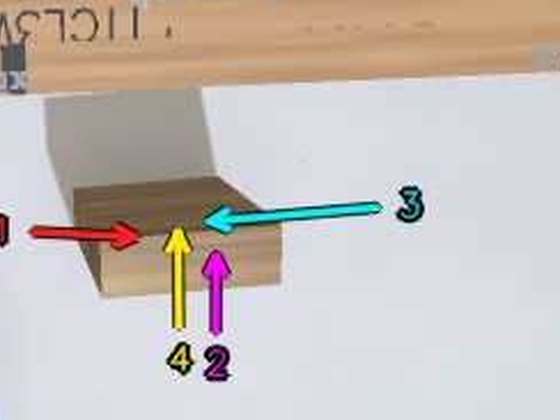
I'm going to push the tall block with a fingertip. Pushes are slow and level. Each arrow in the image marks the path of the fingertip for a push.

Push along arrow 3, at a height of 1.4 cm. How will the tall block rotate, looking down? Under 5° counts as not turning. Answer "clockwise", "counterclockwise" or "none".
none
